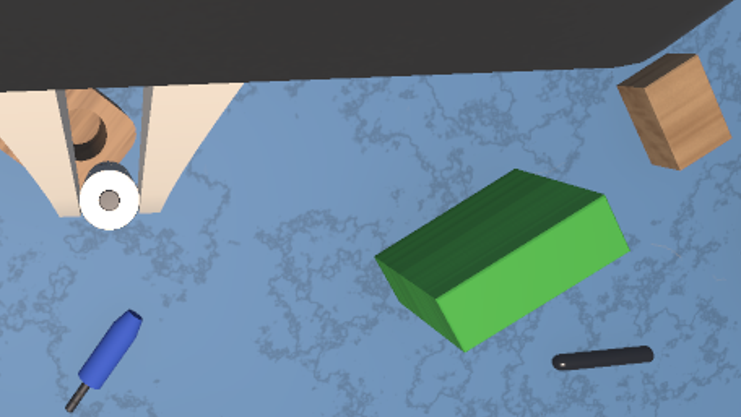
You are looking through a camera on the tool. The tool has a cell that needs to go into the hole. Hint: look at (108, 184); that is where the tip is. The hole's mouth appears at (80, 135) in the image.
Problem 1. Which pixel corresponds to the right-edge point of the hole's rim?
(106, 134)
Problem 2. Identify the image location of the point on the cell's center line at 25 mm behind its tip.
(108, 191)
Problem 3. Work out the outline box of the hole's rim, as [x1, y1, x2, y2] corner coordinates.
[53, 108, 106, 161]
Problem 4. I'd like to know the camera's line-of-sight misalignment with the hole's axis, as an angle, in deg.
8°
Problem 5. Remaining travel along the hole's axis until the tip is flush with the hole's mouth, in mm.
Unclear from nearly end-on: roughly 0 to 18 mm. A side view would settle it.
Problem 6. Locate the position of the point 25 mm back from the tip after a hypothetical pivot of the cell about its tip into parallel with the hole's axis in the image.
(115, 203)
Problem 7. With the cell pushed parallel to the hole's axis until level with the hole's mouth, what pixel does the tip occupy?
(108, 183)
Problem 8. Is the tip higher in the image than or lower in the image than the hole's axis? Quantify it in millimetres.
Lower, 15 mm
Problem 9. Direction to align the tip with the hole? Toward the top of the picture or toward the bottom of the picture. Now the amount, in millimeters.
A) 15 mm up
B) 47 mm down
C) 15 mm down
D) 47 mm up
A
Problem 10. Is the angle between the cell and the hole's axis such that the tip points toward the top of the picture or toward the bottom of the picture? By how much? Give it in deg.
Down, 8°
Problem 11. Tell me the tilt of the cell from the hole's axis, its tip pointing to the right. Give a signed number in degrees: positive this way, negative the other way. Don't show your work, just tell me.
+4
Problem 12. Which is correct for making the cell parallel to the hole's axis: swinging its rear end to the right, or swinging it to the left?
Right
